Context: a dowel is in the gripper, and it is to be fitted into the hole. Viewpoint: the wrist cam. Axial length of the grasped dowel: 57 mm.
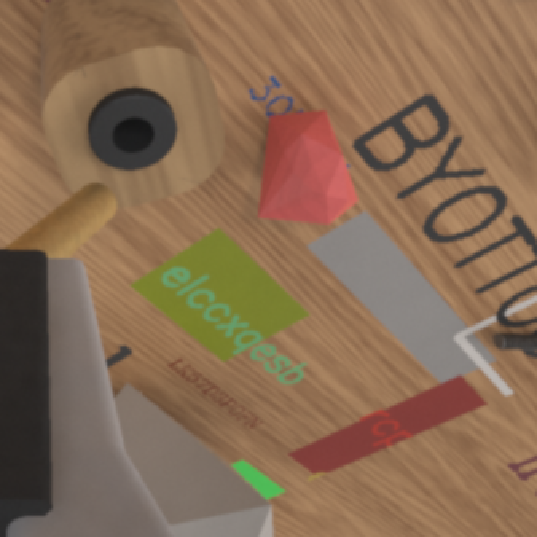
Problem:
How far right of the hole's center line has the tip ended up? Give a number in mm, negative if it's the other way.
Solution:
-7.2
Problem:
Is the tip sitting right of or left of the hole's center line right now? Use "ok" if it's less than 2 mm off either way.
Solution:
Left
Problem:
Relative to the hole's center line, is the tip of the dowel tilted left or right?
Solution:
Right
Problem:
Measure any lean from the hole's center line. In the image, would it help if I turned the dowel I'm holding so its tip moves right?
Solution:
No
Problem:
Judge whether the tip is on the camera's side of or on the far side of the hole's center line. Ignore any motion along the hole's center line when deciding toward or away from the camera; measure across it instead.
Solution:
Far side
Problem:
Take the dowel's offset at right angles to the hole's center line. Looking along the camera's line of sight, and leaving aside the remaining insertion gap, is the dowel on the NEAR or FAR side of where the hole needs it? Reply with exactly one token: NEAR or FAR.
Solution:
FAR
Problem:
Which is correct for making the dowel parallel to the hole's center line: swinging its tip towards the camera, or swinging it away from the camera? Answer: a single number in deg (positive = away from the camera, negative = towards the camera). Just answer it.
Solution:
-21
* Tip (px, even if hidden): (99, 200)
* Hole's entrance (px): (133, 135)
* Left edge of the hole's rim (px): (112, 139)
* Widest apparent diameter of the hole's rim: 43 px
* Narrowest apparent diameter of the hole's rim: 35 px
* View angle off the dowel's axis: 31°
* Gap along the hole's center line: 10.1 mm
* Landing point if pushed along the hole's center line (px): (95, 165)
